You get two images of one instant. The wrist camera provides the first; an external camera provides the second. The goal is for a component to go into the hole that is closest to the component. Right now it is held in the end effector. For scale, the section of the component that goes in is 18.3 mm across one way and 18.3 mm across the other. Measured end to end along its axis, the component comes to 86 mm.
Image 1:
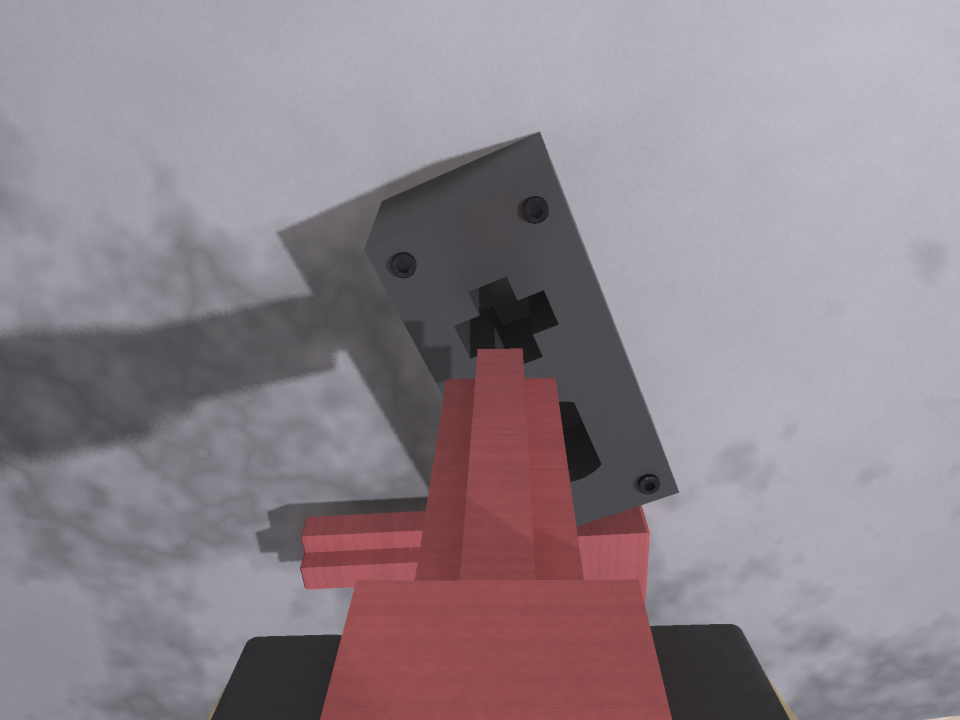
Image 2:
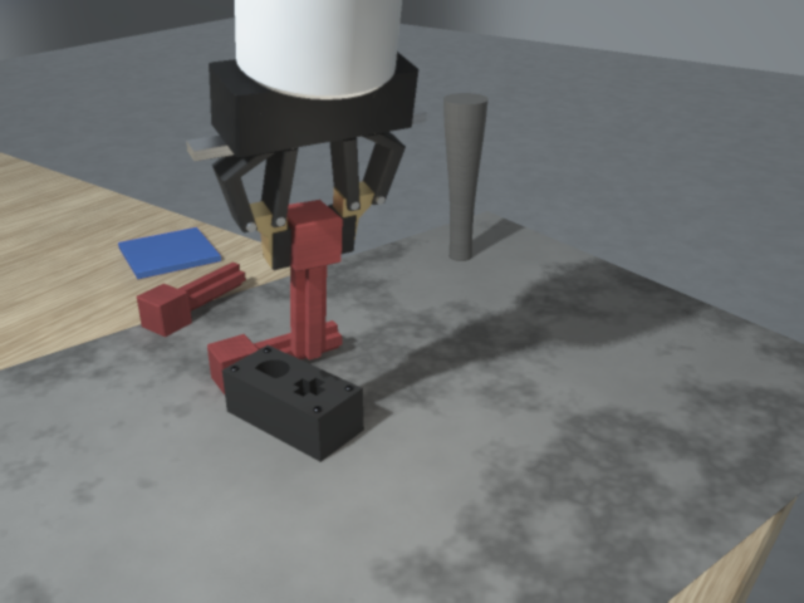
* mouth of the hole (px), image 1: (506, 325)
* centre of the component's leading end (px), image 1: (501, 396)
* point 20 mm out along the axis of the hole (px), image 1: (510, 376)
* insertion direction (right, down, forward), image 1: [-0.01, -0.48, 0.88]
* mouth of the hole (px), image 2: (309, 386)
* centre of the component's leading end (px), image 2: (308, 350)
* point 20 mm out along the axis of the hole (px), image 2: (307, 357)
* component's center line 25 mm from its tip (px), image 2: (308, 313)
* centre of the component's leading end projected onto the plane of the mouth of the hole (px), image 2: (310, 384)
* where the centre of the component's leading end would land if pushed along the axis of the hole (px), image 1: (497, 335)

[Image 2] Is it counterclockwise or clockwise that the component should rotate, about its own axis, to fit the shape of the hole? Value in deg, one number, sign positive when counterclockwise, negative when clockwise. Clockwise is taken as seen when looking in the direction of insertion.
22

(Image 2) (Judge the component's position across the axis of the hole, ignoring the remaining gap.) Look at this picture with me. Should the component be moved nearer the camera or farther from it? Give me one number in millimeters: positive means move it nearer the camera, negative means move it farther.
+3 mm

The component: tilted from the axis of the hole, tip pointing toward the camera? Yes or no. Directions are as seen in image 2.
no

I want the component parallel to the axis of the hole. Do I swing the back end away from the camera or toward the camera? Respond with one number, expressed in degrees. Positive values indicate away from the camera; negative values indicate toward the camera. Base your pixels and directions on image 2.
3

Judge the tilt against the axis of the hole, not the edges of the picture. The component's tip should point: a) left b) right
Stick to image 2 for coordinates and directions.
b
